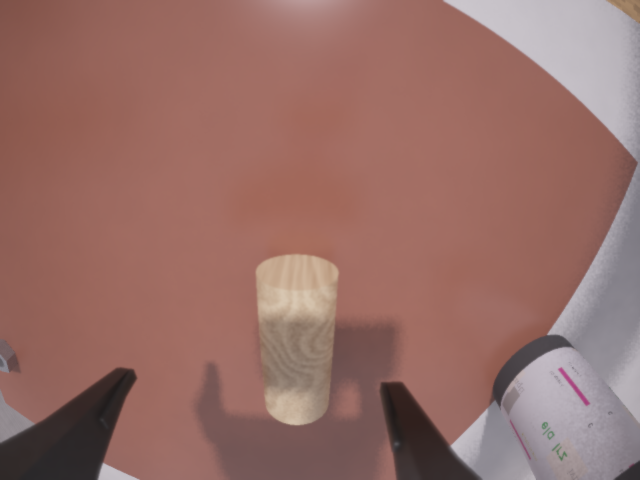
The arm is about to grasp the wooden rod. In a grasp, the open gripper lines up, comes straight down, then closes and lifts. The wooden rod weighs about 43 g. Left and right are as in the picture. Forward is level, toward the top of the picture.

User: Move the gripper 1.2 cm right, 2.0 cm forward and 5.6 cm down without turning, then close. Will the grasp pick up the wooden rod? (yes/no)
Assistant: no

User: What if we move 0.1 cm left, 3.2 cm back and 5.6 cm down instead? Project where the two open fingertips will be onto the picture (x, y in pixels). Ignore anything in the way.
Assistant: (199, 346) and (351, 351)

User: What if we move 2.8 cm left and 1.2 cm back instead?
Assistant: (83, 385) and (283, 413)

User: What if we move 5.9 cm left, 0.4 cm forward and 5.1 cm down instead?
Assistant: (80, 281) and (217, 289)

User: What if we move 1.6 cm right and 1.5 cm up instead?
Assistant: (164, 417) and (448, 421)

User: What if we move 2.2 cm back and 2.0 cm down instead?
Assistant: (173, 381) and (365, 389)

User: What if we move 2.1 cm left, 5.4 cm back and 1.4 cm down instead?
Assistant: (146, 432) and (309, 449)

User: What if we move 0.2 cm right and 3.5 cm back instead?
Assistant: (170, 441) and (373, 452)
